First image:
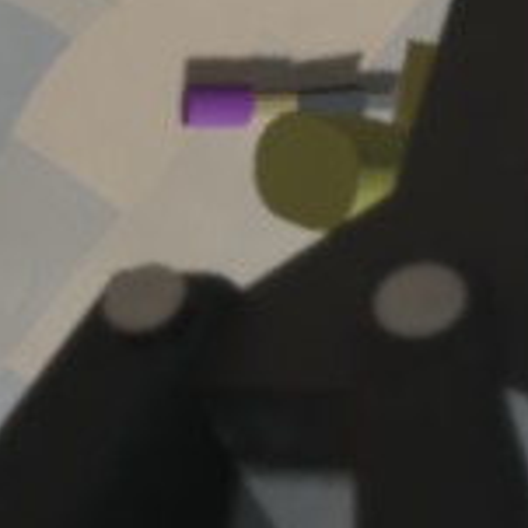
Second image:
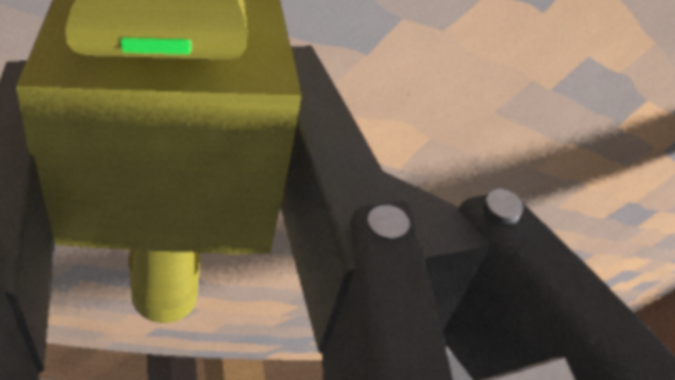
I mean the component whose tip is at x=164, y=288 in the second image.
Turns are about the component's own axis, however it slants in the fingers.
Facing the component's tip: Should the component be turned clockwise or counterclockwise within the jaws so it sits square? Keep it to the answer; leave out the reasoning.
Clockwise
